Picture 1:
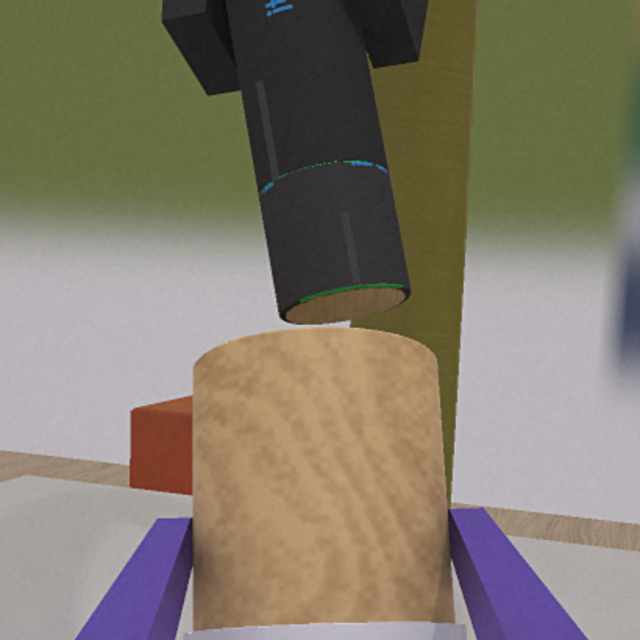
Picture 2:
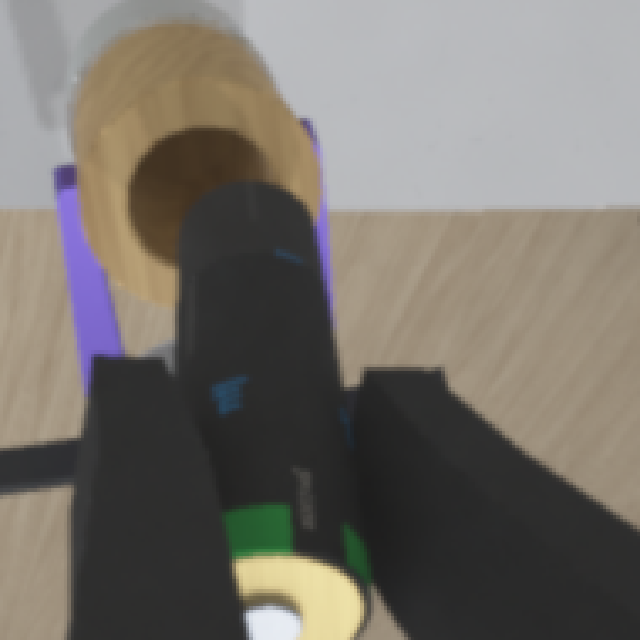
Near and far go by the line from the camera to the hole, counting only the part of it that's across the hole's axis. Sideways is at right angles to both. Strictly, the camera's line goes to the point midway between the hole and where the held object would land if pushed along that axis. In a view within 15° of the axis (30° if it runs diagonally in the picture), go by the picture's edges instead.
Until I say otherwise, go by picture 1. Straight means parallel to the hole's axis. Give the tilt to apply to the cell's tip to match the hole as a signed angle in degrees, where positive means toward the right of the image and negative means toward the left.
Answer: -8°

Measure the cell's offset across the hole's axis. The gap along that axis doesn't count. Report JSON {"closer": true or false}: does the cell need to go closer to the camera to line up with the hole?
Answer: {"closer": false}

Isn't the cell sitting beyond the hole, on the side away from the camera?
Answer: No

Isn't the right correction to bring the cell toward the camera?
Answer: No

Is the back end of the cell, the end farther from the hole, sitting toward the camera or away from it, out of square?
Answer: Toward the camera

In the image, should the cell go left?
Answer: Yes

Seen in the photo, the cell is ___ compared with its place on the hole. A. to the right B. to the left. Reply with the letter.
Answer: A
